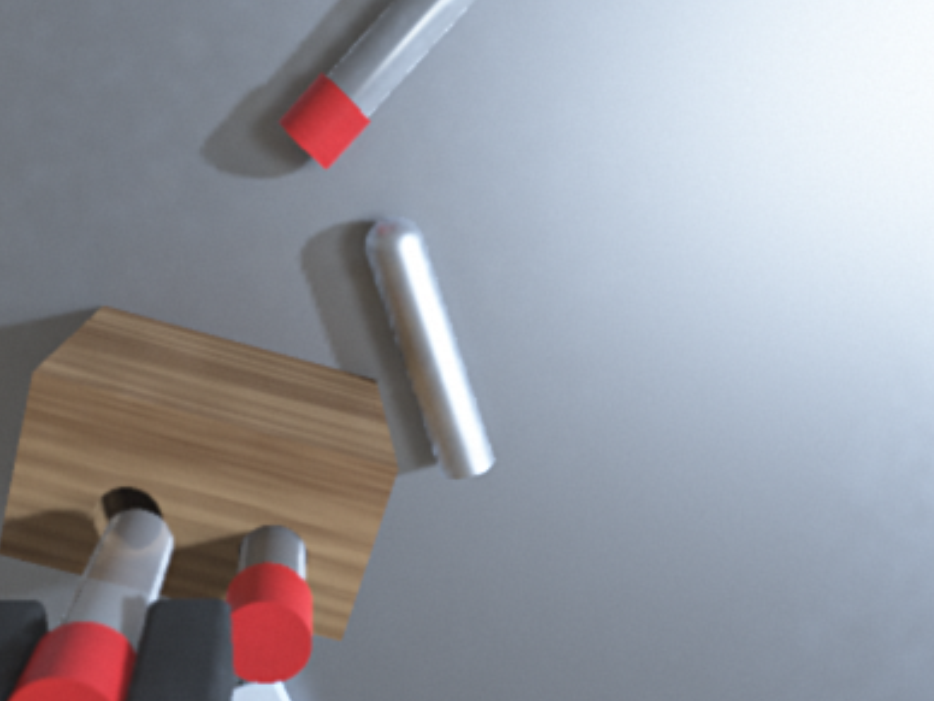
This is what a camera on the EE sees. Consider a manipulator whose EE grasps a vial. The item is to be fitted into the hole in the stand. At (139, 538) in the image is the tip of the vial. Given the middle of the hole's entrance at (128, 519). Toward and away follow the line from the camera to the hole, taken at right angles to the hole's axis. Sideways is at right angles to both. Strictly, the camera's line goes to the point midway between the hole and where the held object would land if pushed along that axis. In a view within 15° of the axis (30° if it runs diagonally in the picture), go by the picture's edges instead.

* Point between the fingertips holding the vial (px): (101, 642)
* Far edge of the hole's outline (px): (115, 548)
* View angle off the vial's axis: 26 degrees
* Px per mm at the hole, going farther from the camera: 6.2
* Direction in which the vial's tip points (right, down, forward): [0.02, -0.32, 0.95]
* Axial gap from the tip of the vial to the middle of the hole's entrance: 6.4 mm
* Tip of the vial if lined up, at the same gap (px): (120, 537)
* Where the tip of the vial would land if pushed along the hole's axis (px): (146, 520)
